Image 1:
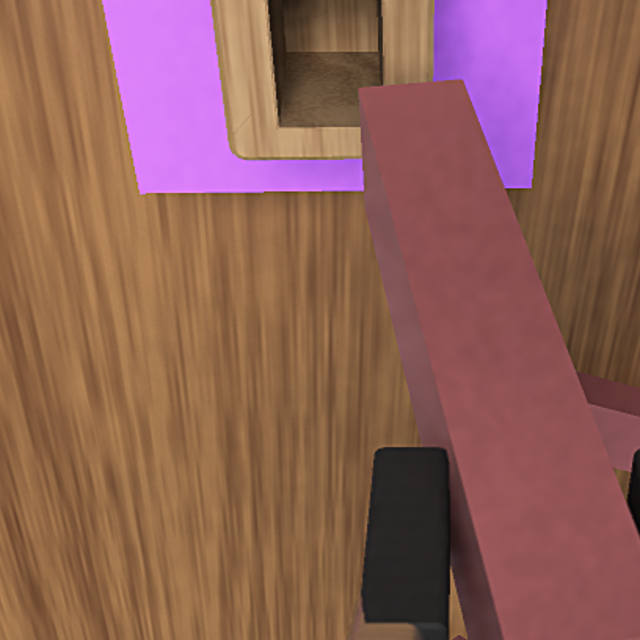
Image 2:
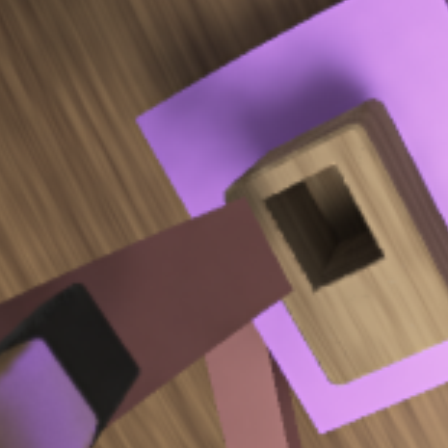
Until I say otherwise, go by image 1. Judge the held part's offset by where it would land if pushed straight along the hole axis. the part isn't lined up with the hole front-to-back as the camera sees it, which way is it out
back, away from the camera
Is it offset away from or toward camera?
Away
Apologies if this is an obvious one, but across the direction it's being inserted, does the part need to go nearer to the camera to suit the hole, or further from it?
nearer
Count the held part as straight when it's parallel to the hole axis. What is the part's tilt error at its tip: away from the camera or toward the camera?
The tip is off by 9° toward the camera.
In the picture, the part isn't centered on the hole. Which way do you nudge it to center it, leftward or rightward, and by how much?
Leftward, 14.6 mm
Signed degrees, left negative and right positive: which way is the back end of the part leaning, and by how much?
+7°
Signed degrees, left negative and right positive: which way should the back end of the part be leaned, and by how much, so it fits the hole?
-7°
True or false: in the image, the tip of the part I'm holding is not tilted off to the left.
False
